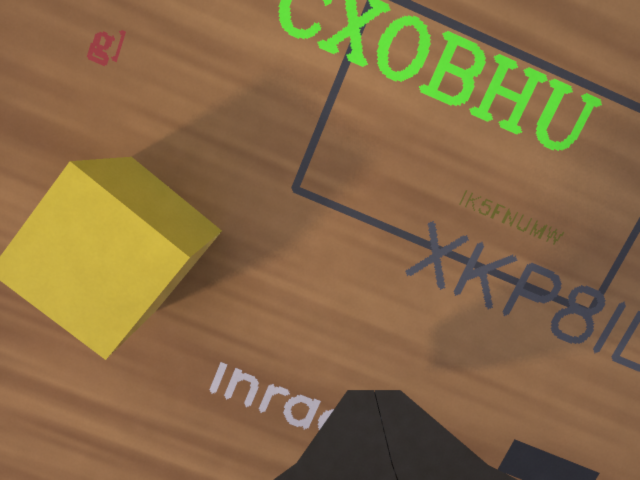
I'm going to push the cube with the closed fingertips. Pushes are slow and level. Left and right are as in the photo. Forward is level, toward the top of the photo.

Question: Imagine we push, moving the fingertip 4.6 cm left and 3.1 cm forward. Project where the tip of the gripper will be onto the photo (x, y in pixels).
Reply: (160, 277)

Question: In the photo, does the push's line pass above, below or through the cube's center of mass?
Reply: Through it

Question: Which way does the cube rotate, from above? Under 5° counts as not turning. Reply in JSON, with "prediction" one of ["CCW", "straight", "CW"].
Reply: {"prediction": "straight"}
